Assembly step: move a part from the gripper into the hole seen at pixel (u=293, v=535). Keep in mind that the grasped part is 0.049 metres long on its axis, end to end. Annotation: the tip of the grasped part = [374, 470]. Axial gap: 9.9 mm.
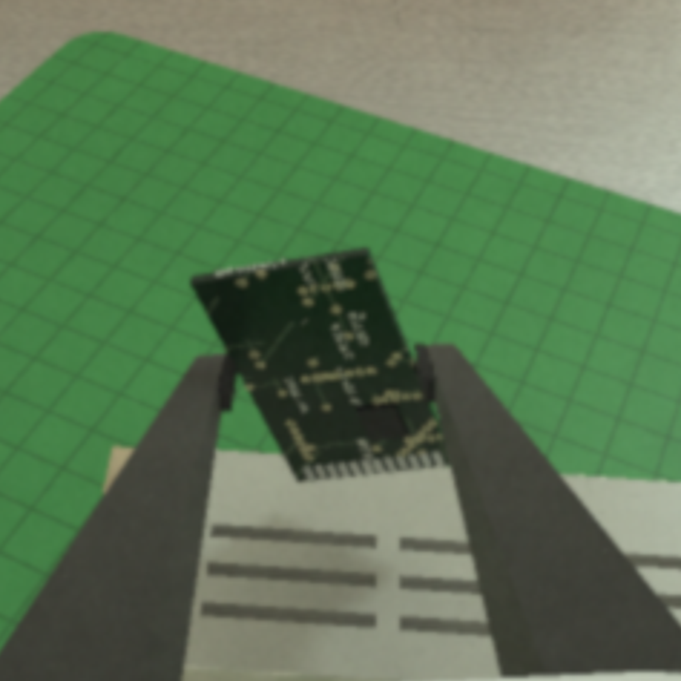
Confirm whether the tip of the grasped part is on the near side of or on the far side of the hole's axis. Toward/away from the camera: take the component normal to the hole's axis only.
Far side
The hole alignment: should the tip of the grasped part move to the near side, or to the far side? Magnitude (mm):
Near side, 7.5 mm
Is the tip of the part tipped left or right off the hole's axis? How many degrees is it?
Right, 21 deg
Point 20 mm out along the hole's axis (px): [299, 462]
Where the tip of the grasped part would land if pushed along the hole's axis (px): [369, 506]
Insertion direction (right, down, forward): [-0.05, 0.75, 0.66]
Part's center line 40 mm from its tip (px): [297, 307]
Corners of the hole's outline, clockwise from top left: [211, 523], [377, 535], [377, 548], [209, 536]
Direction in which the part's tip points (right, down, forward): [0.31, 0.73, 0.61]
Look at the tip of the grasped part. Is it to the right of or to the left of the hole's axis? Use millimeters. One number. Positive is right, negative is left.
+12.2
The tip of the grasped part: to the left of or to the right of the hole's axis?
Right
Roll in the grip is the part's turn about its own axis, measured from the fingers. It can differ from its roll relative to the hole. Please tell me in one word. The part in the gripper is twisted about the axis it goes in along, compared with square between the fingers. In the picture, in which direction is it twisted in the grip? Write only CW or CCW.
CW
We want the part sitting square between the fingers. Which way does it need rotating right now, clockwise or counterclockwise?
It needs rotating counterclockwise, by 8°.
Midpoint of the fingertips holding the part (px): [325, 358]
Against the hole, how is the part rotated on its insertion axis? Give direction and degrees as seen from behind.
Clockwise 3°
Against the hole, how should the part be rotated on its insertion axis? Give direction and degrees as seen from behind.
Anticlockwise 3°
